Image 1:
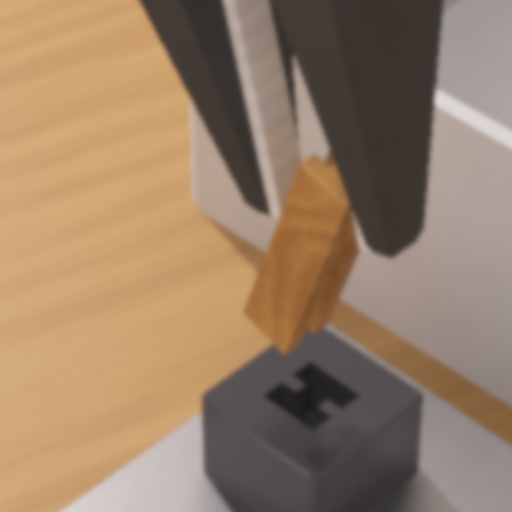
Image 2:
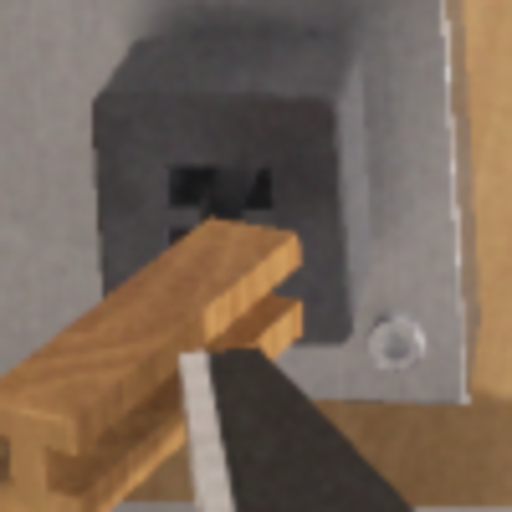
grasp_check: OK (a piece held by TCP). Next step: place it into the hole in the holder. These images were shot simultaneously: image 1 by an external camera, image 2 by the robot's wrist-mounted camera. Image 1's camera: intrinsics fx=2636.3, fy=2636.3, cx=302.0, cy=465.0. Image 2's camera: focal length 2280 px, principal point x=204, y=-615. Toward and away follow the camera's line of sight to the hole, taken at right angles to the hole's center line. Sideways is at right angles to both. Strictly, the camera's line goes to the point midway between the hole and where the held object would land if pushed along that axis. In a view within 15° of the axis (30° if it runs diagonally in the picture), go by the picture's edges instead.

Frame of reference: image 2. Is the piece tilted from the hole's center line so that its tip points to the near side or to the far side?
Near side
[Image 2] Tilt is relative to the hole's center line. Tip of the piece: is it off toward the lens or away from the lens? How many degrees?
Toward the lens, 8°
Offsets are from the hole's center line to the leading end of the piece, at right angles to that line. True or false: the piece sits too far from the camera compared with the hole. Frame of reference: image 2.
False
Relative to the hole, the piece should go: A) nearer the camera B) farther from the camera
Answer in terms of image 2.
B
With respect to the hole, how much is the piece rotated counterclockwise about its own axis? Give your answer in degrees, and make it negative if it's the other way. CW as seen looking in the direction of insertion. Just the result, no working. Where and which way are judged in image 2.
0
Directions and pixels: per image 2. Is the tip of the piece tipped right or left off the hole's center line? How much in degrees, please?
17 deg right
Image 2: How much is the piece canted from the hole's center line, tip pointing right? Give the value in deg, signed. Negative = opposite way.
17
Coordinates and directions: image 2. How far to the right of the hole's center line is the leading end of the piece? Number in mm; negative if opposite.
4
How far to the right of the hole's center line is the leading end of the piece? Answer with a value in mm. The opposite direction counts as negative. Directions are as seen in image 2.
4
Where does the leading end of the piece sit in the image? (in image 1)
x=284, y=319
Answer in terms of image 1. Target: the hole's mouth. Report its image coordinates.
x=312, y=394
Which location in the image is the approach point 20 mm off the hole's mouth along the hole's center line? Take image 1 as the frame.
x=313, y=269
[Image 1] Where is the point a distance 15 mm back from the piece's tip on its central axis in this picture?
x=314, y=248
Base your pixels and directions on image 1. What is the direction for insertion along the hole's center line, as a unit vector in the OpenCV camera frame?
[-0.01, 0.69, 0.73]
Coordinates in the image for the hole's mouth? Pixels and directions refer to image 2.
x=219, y=220
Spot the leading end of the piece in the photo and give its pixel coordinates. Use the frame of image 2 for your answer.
x=257, y=273
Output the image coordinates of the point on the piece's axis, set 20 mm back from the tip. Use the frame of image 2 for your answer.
x=113, y=394
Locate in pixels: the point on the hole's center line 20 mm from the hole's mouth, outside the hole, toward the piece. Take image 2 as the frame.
x=165, y=339
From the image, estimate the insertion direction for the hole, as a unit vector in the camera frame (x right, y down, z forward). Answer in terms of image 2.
[0.19, -0.05, 0.98]
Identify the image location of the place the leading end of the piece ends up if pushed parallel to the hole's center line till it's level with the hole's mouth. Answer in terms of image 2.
x=277, y=221
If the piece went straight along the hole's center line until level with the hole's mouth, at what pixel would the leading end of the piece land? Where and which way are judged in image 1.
x=284, y=376
